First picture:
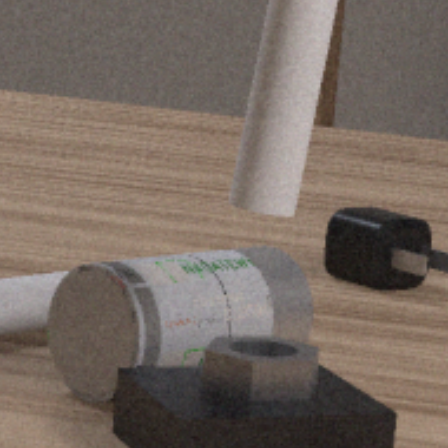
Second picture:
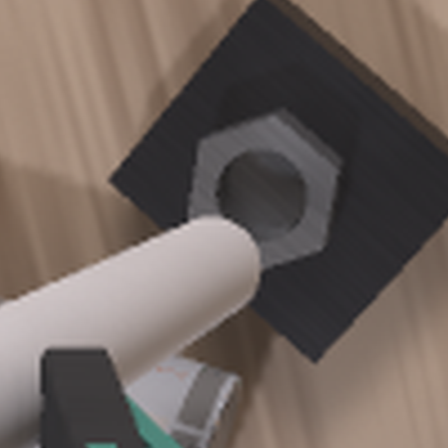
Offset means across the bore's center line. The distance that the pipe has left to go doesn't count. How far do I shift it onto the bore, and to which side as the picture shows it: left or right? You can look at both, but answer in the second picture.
1.7 mm to the right

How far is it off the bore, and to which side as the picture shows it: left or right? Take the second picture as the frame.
1.7 mm to the left

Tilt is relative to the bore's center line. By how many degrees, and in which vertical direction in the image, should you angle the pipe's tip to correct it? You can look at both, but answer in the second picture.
5° up

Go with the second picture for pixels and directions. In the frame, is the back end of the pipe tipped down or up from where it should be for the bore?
up

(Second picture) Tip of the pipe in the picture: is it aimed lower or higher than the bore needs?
lower

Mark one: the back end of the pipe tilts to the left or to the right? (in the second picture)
left

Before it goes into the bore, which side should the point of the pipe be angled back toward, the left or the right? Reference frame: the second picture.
It should be angled back toward the left.

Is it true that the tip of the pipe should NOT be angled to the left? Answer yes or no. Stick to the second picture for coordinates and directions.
no

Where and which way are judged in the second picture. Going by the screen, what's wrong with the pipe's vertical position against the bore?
It's low

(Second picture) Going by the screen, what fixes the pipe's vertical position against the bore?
Bring it higher

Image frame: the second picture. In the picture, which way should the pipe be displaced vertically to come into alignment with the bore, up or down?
Up
